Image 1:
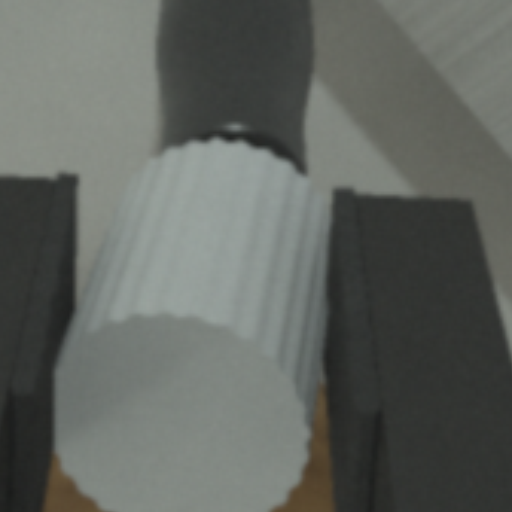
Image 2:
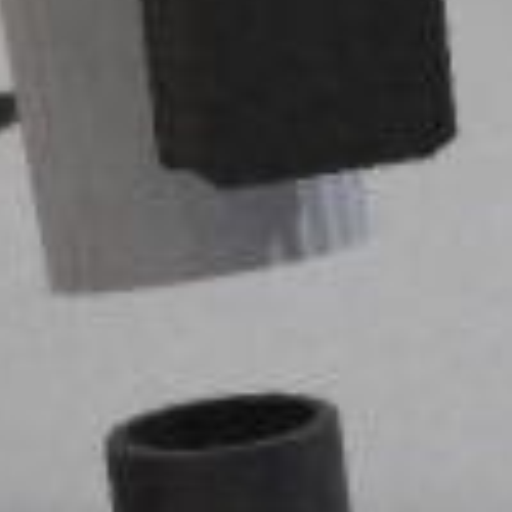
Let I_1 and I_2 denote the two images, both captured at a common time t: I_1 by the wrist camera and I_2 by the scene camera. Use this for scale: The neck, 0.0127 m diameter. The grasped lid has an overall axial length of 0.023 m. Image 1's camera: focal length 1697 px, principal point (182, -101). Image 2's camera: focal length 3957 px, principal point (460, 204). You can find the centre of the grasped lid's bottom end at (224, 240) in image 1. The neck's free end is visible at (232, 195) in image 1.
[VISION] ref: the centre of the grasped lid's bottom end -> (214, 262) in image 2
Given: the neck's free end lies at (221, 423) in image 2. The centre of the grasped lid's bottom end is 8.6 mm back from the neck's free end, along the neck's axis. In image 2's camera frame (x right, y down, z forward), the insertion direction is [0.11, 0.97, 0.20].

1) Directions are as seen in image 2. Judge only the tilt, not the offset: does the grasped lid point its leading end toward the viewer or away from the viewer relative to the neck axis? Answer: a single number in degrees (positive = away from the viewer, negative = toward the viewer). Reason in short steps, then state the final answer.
If it were straight, the grasped lid would be seen about 78° from end-on
It's seen about 85° from end-on
Its rear end leans 85 - 78 = 7° away from the viewer, so its leading end points toward the viewer
=> -7

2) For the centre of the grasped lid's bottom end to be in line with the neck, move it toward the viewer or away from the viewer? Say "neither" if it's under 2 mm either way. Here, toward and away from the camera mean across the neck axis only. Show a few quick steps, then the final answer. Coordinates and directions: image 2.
Image 2: leading end at (214, 262), neck at (221, 423)
Image 1: leading end at (224, 240), neck at (232, 195)
Let g be the gap along the axis, d the offset away from image 2's camera, and s the offset to the right in image 2
s ≈ 0.7 mm
In image 2 it looks 8.5 mm out along the axis: 0.97 g + 0.24 d = 8.5
In image 1 it looks -0.6 mm across the axis (right is positive): -0.97 d + 0.25 s = -0.6
Solving: g = 8.6 mm, d = 0.8 mm
=> neither

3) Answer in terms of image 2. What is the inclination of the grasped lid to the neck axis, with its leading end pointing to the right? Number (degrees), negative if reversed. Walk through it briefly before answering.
Leading end at (214, 262)
10 mm back along its center line: (181, 77)
If it were straight, that would be at (191, 78)
The difference has a component of 9.6 px to the left
At about 19.0 px/mm, that's 9.6 / 19.0 = 0.5 mm
Its rear end leans asin(0.5 / 10) = 3° that way, so its leading end points to the right
=> 3
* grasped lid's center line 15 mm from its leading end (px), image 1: (194, 354)
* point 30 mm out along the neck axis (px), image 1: (228, 420)
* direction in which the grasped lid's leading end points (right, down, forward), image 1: [0.16, -0.34, 0.93]
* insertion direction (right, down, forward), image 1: [0.04, -0.33, 0.94]
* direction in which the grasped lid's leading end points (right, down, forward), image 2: [0.17, 0.98, 0.09]
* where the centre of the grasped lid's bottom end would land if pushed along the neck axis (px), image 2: (233, 418)
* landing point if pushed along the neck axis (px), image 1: (225, 186)

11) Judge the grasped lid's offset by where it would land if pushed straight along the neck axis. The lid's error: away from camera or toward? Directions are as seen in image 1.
Toward the camera.
